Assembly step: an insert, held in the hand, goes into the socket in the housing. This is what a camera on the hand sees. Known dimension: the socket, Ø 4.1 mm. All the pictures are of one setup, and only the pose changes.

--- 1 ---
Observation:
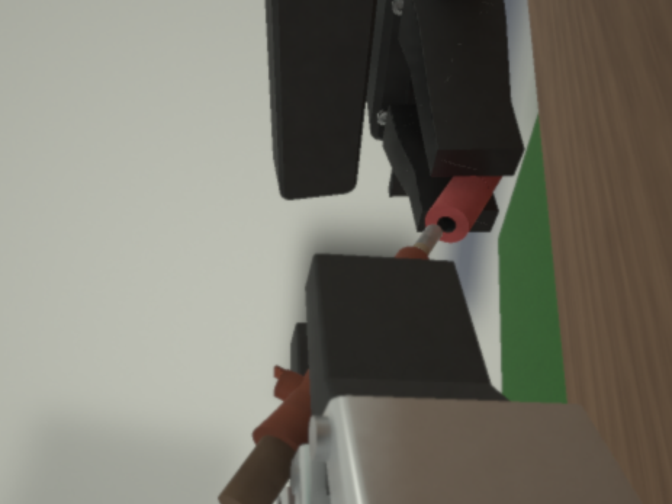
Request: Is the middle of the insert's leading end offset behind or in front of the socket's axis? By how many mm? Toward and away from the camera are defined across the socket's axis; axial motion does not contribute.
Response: in front, 1.7 mm
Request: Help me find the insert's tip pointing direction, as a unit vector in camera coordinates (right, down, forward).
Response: [0.54, -0.63, 0.56]
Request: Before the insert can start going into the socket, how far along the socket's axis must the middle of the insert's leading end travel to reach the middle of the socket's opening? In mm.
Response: 6.1 mm

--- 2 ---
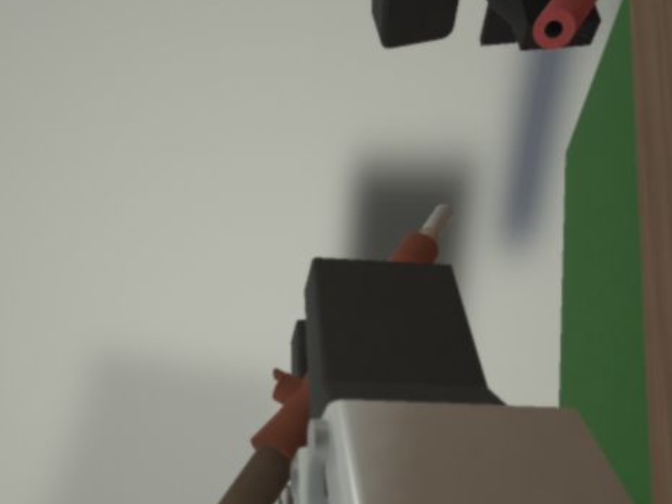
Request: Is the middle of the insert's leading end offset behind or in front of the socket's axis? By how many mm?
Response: in front, 1.2 mm
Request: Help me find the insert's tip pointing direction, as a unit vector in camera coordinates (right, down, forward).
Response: [0.56, -0.70, 0.45]
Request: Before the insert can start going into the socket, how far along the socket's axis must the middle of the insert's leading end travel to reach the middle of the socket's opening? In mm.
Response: 69.2 mm

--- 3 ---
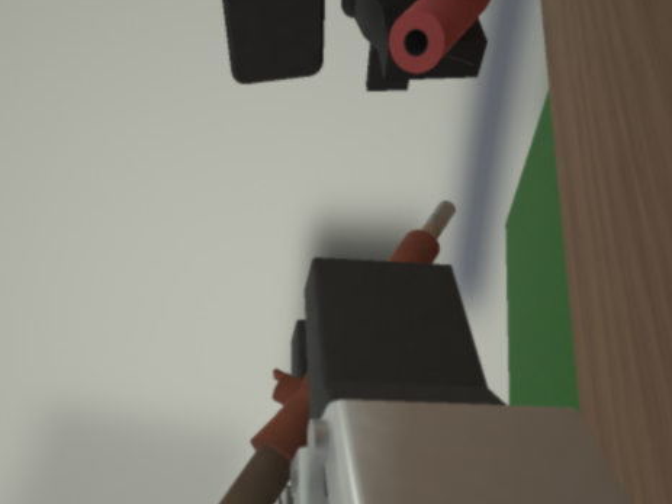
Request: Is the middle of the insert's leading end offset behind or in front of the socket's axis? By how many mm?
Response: behind, 20.2 mm
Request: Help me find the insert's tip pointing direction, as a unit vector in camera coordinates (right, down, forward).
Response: [0.56, -0.71, 0.43]
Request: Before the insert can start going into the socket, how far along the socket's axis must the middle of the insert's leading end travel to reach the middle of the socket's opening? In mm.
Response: 2.9 mm

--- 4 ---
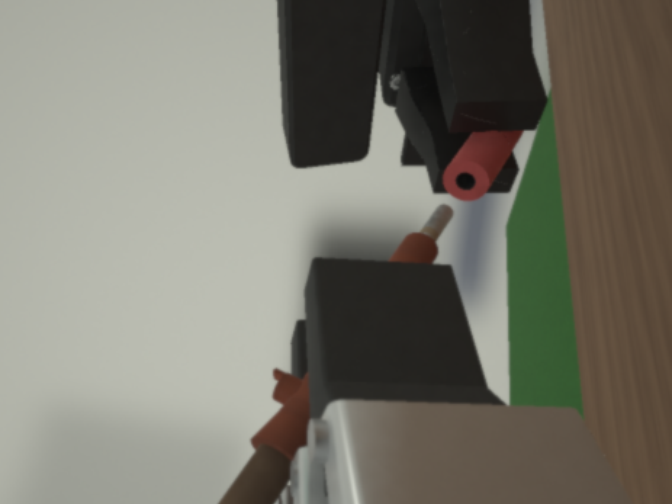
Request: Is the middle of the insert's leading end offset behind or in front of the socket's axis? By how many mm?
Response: 0.0 mm
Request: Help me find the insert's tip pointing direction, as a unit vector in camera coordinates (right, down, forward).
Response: [0.56, -0.70, 0.45]
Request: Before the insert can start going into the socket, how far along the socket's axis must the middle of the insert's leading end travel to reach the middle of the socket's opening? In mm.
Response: 11.6 mm

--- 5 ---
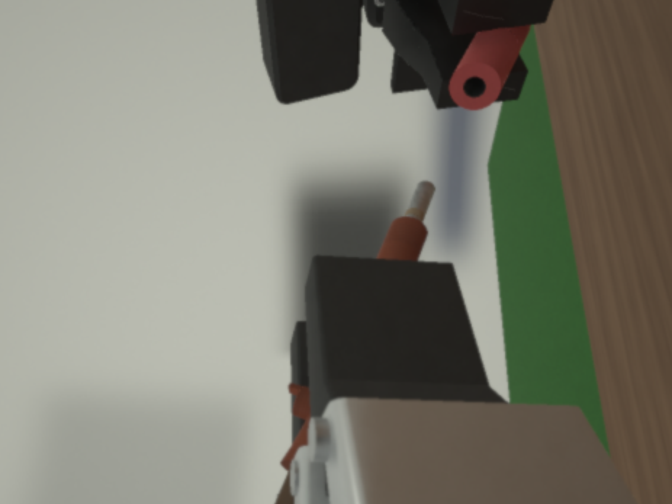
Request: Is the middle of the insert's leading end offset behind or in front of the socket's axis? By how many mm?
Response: behind, 10.5 mm
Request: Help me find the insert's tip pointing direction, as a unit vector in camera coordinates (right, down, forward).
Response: [0.41, -0.81, 0.42]
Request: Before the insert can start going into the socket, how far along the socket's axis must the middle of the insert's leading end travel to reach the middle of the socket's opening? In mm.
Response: 19.5 mm

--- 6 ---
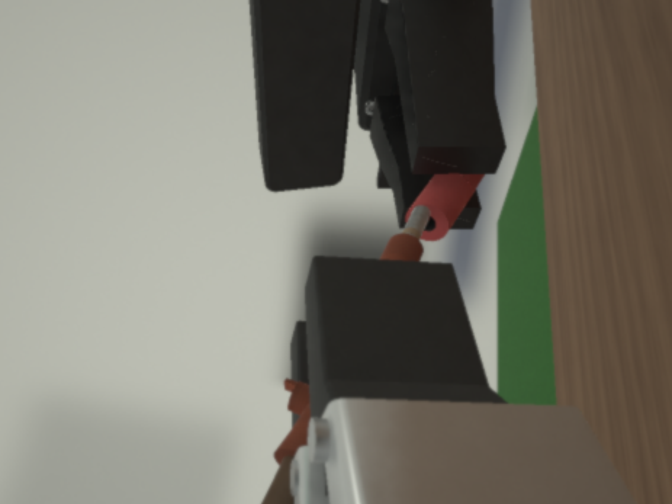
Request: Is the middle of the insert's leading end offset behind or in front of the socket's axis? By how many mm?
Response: in front, 4.1 mm
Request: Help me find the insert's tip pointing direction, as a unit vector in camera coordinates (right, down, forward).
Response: [0.44, -0.73, 0.53]
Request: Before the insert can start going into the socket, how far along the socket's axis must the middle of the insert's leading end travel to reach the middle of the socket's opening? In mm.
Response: 2.6 mm

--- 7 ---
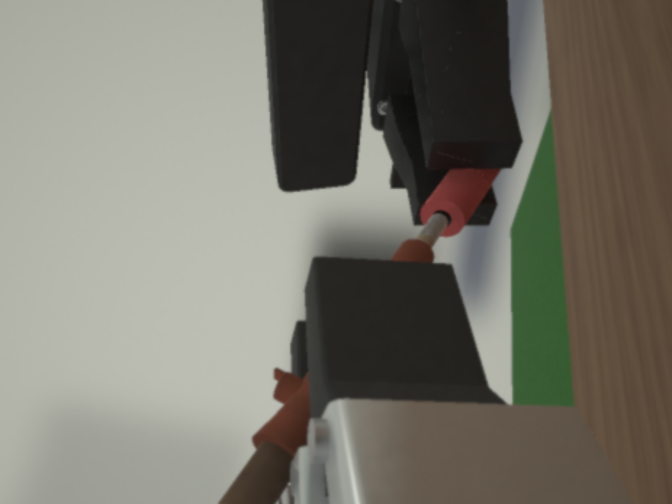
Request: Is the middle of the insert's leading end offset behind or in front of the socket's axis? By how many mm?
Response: in front, 3.0 mm
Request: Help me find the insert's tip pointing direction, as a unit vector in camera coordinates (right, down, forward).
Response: [0.55, -0.67, 0.50]
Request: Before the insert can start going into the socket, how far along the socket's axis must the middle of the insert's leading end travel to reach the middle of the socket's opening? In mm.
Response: 4.5 mm

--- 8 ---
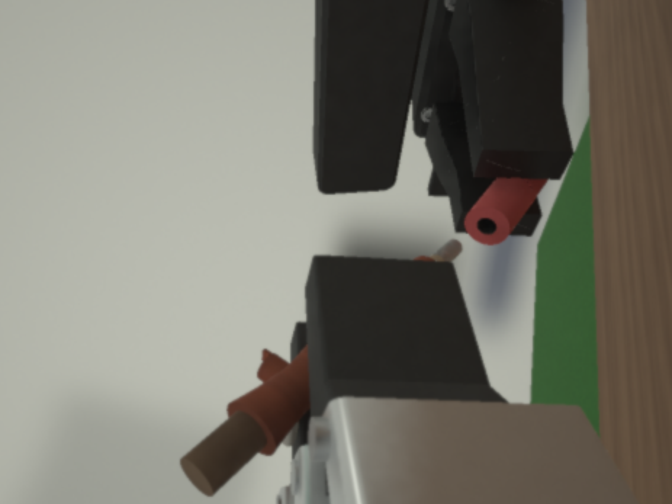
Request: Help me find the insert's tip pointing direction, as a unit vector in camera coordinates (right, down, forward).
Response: [0.67, -0.52, 0.53]
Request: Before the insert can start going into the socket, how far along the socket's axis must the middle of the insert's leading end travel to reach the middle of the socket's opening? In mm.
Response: 10.6 mm
